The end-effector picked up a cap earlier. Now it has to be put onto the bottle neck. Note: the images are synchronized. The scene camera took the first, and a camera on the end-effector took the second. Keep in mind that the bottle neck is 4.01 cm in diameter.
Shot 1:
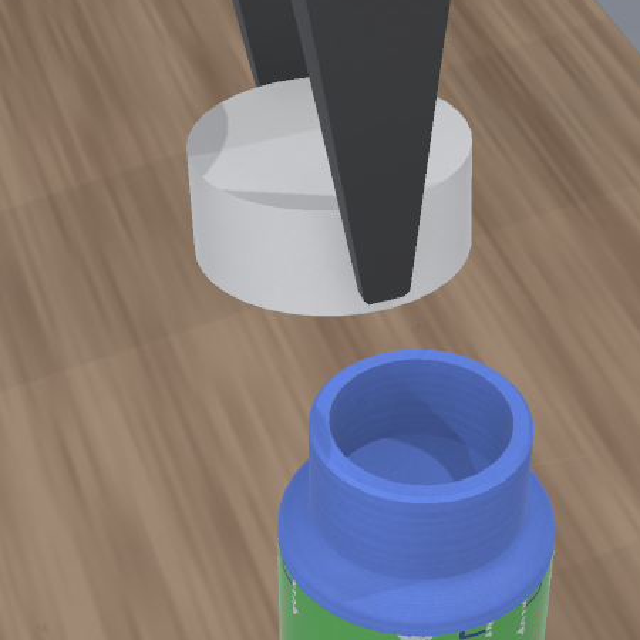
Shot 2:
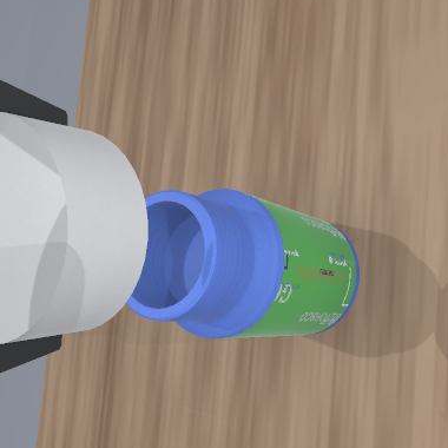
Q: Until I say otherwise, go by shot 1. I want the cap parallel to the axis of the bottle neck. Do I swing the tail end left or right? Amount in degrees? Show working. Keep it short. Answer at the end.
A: Leading end at [333, 242]
10 mm back along its center line: [331, 187]
If it were straight, that would be at [333, 191]
The difference has a component of 2.5 px left
At about 6.38 px/mm, that's 2.5 / 6.38 = 0.4 mm
Its tail end leans asin(0.4 / 10) = 2° that way, so its leading end points right
Answer: Right, 2 deg

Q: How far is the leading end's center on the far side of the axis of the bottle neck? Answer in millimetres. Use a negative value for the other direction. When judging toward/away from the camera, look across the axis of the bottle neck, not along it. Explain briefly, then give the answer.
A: Shot 1: leading end at [333, 242], bottle neck at [421, 420]
Shot 2: leading end at [72, 230], bottle neck at [161, 254]
Let g be the gap along the axis, d the offset away from shot 1's camera, and s the offset to the right in shot 1
s ≈ -15.6 mm
In shot 1 it looks 27.7 mm out along the axis: 0.73 g + 0.68 d + 0.02 s = 27.7
In shot 2 it looks -2.2 mm across the axis (down is positive): 0.97 d - 0.26 s = -2.2
Solving: g = 44.4 mm, d = -6.4 mm
Answer: -6.4

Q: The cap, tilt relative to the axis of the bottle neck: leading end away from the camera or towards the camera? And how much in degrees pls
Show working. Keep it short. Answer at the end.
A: If it were straight, the cap would be seen about 52° from end-on
It's seen about 59° from end-on
Its tail end leans 59 - 52 = 7° away from the camera, so its leading end points towards the camera
Answer: Towards, 7 deg

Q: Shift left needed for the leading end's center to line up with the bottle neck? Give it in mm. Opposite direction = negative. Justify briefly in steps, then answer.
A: Leading end at [333, 242], bottle neck at [421, 420]
Gap along the axis ≈ 44.3 mm
Pushed straight on, it lands at [332, 442]
Its miss has a component of 88.3 px left
Scale that way ≈ 5.67 px/mm
Offset = 88.3 / 5.67 = 15.6 mm
Answer: -15.6
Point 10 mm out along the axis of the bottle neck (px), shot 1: [423, 378]
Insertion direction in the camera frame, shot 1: [-0.02, 0.75, 0.66]
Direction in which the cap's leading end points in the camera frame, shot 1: [0.02, 0.82, 0.57]
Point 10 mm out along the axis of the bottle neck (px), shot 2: [135, 250]
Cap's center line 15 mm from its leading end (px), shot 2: [4, 228]
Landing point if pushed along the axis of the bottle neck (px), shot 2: [205, 253]
